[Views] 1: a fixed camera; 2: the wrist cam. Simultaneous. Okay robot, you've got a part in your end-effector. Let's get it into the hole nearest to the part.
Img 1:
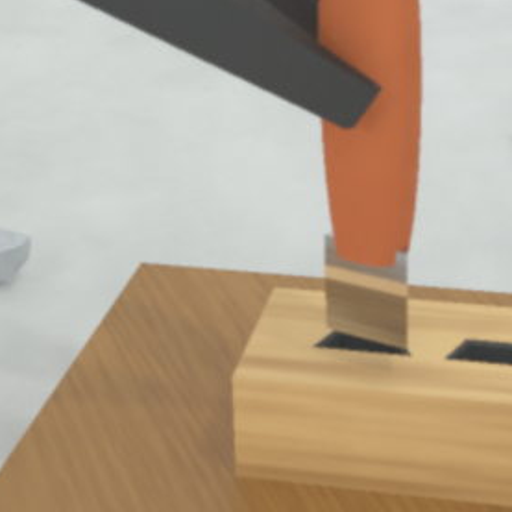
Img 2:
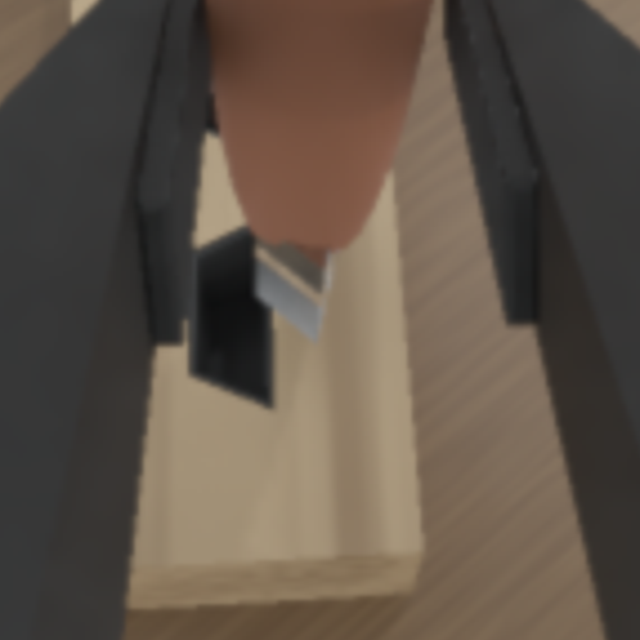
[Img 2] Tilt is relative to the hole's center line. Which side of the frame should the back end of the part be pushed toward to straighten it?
Left
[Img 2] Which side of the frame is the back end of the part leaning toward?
Right
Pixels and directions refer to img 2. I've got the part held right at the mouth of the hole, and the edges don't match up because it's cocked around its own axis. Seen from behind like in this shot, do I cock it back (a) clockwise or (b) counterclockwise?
b
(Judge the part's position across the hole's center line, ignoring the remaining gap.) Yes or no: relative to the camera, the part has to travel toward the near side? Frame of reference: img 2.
Yes
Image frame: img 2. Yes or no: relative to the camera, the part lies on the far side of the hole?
Yes
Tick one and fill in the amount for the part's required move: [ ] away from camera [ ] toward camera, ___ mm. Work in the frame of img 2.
Toward camera, 2.6 mm
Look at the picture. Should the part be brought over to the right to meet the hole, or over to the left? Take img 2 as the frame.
left
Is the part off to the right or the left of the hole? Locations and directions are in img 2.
It's off to the right.
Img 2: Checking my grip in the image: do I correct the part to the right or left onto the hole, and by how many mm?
Left, 8.0 mm
